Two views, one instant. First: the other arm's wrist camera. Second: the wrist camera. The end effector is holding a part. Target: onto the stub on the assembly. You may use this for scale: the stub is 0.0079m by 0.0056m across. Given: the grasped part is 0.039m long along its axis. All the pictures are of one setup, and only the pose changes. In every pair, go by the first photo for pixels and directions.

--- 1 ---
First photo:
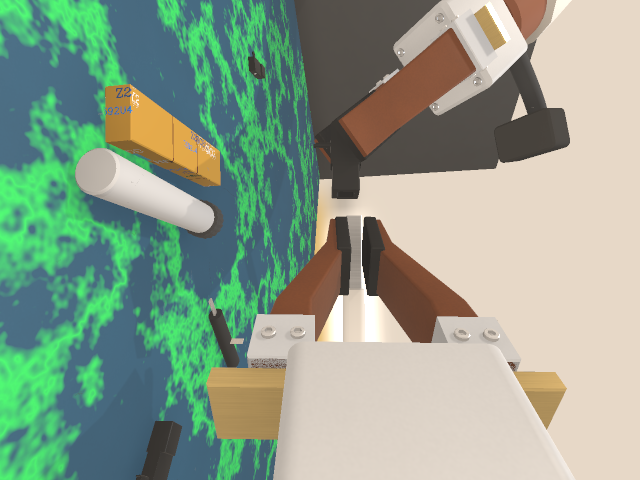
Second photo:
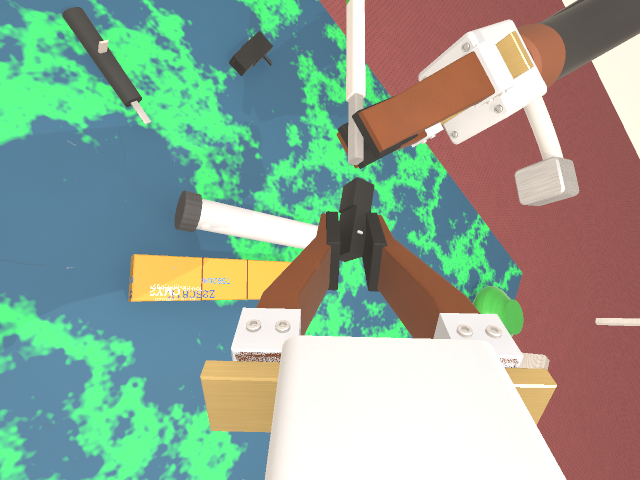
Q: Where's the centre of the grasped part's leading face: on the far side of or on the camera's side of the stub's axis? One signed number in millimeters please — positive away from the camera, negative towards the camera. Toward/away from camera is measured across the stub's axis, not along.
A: -5.2
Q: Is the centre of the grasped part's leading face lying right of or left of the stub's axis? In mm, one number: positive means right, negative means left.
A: -4.3
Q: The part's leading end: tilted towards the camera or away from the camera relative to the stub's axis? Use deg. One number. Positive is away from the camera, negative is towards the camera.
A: -10
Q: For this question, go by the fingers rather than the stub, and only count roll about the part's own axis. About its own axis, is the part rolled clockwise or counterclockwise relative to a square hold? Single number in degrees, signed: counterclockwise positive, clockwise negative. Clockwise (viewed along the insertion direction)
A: -28
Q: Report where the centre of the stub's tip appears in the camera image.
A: [353, 216]
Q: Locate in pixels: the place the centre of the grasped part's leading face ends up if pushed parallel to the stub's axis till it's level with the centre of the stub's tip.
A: [345, 214]

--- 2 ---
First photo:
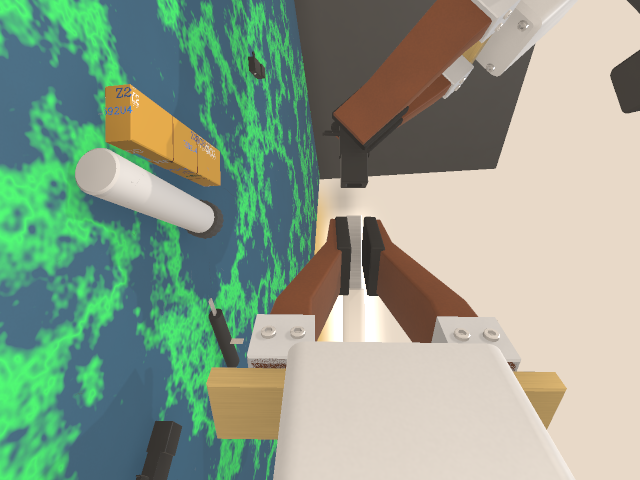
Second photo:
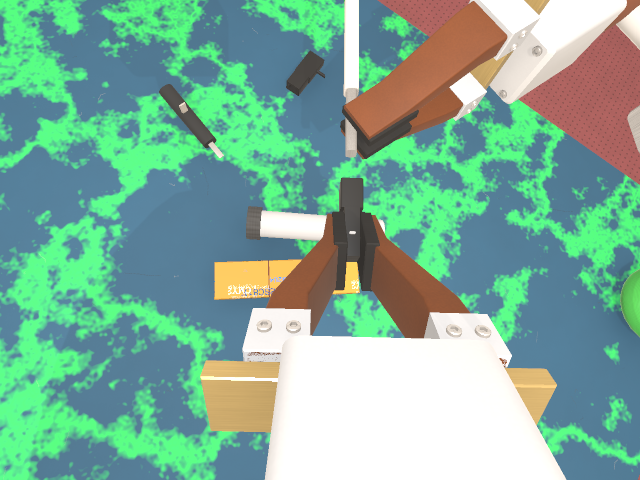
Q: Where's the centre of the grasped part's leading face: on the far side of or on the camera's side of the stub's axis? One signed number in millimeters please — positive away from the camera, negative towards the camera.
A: 0.0
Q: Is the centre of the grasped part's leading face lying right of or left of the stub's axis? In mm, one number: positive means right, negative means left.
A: 0.0
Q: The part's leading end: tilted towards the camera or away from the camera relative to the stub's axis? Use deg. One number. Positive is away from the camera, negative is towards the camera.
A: 0
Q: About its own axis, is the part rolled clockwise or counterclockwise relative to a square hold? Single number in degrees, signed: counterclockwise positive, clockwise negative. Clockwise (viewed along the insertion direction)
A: 0
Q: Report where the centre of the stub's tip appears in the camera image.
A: [353, 216]
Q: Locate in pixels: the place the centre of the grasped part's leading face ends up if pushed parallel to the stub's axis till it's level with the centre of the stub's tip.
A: [353, 216]

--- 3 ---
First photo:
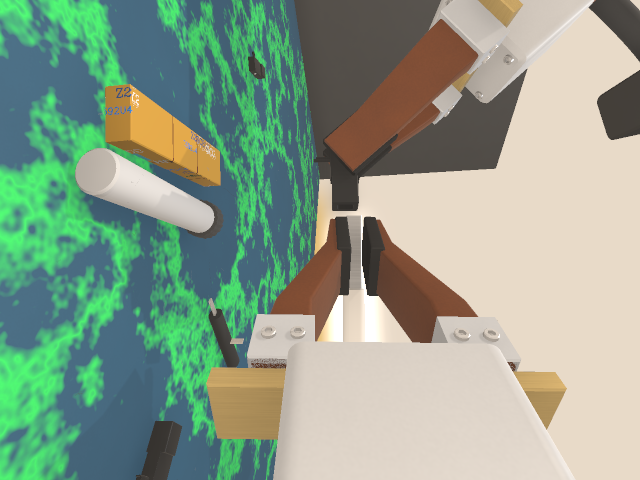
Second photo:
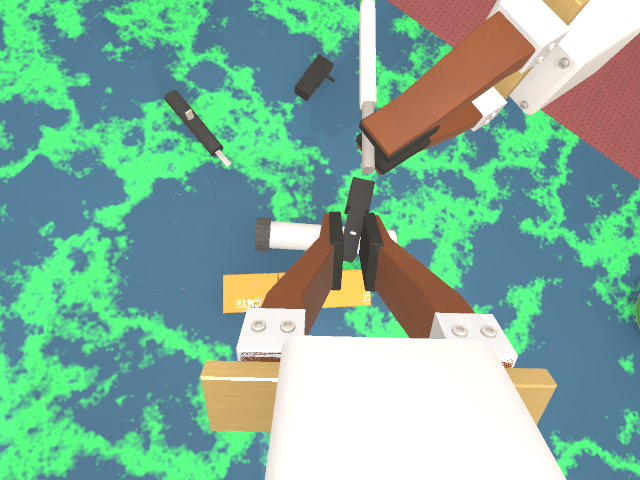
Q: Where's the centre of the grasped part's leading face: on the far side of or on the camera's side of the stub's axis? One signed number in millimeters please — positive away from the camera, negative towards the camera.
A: 2.2
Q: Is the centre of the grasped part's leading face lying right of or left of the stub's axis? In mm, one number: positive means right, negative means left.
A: -4.4
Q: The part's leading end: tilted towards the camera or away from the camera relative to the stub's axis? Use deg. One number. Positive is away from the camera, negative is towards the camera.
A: -11
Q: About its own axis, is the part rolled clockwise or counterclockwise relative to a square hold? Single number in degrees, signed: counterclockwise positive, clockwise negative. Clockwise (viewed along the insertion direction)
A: -1
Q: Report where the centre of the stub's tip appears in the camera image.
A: [353, 216]
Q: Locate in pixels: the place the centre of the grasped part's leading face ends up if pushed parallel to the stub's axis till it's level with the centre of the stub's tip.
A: [345, 217]

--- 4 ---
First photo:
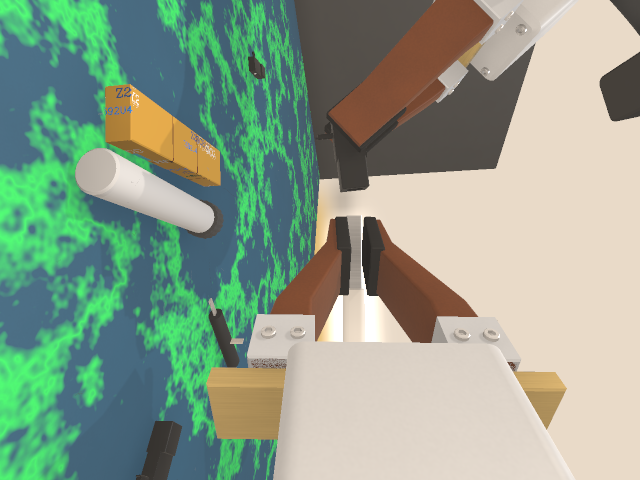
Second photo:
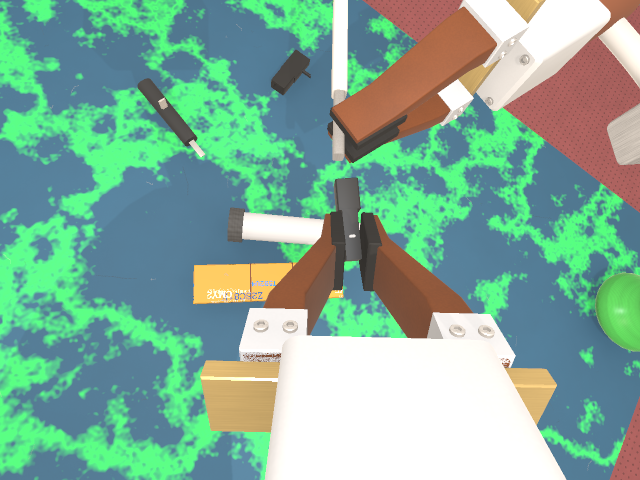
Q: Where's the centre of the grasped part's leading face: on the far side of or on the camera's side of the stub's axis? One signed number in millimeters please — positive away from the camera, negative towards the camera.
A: -3.6
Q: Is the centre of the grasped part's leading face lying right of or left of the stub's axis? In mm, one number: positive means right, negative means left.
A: 0.3
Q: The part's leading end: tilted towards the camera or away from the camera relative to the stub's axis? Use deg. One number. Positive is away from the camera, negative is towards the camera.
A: 7
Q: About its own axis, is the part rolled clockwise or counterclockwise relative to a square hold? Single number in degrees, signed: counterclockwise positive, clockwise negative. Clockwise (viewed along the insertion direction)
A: 0
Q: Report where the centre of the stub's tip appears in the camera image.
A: [353, 216]
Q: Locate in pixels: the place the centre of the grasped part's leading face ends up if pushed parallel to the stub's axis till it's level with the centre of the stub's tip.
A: [354, 215]

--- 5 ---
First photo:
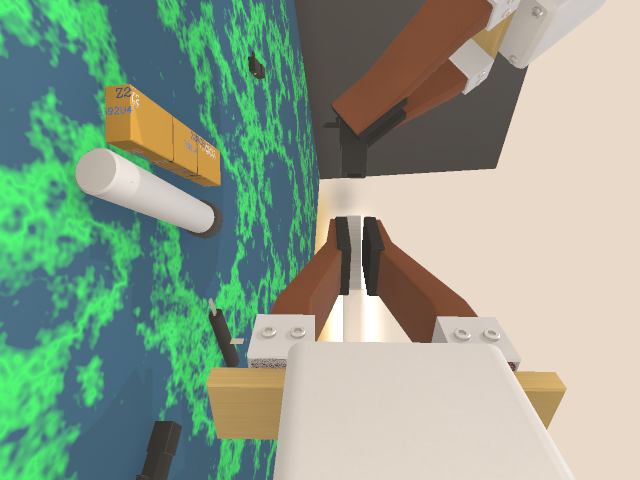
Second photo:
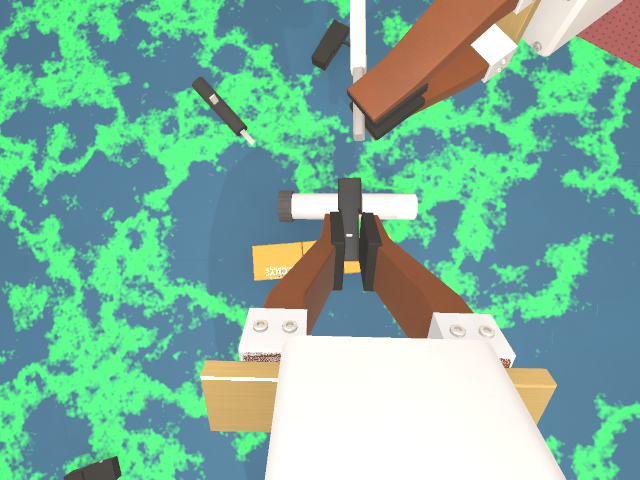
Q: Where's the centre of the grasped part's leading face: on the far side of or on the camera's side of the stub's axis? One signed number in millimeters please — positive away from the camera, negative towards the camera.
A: 4.6
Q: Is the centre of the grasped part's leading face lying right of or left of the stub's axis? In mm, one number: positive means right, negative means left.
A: -0.1
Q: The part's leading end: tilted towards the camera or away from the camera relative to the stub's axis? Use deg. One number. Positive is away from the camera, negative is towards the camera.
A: 0
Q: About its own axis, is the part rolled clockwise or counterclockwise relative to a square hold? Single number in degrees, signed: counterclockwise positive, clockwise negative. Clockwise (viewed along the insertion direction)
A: 10
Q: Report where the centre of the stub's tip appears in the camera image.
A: [353, 216]
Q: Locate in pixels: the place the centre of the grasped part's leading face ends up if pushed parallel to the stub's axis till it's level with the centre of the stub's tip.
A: [353, 218]
